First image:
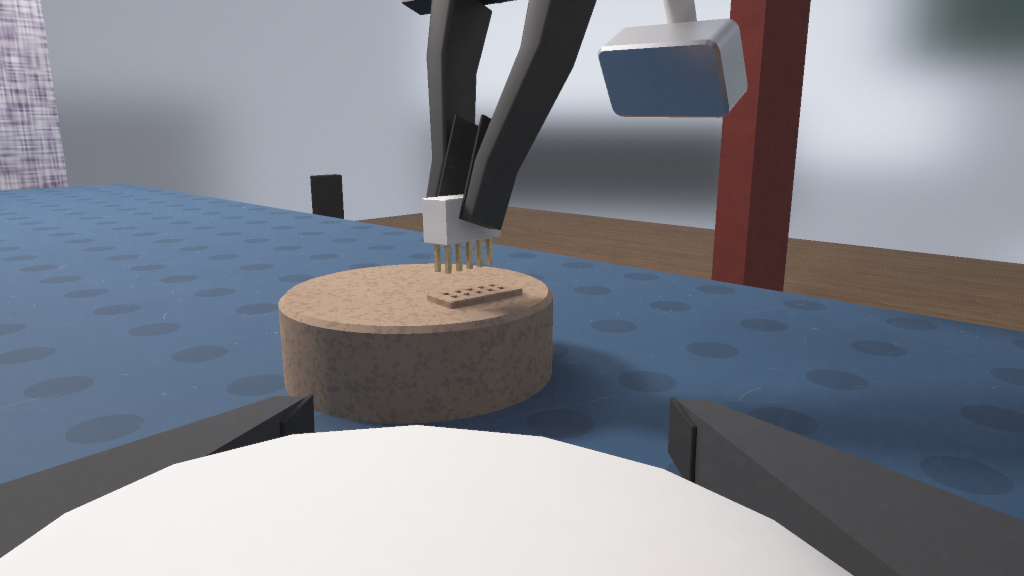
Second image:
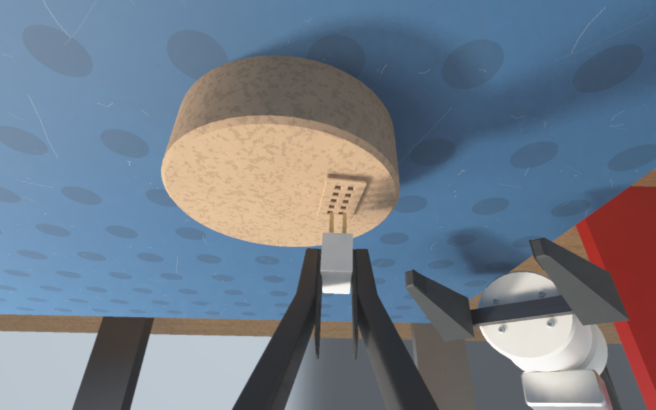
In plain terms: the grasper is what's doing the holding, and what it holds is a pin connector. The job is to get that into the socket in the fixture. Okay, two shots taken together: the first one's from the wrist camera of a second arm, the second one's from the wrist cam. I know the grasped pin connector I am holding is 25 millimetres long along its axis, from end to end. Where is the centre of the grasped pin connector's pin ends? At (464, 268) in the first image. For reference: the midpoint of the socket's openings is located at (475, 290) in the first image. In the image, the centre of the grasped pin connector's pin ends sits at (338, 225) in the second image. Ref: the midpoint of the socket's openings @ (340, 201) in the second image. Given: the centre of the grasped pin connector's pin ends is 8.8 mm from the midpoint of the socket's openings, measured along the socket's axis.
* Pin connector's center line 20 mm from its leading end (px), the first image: (462, 210)
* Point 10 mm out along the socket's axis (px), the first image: (475, 263)
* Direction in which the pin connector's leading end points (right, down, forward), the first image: [0.02, 0.98, 0.21]
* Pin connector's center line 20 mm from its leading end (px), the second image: (336, 271)
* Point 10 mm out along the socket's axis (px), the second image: (340, 222)
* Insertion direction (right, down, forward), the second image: [0.02, -0.86, 0.51]
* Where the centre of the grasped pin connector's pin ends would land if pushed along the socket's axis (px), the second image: (338, 206)
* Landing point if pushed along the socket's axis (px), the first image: (464, 292)
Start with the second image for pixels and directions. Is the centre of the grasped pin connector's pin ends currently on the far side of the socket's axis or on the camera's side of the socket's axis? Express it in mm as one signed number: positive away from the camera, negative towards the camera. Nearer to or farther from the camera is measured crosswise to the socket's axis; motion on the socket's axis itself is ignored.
4.5
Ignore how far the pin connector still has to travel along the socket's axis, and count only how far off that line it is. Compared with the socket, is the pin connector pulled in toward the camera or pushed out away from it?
Pushed out
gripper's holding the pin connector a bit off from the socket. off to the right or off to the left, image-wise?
to the left
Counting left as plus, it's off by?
0.8 mm
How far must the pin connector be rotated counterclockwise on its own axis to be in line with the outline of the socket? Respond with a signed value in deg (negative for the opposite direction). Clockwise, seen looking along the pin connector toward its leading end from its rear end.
-10
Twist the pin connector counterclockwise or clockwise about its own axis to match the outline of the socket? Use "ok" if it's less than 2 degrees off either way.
Clockwise
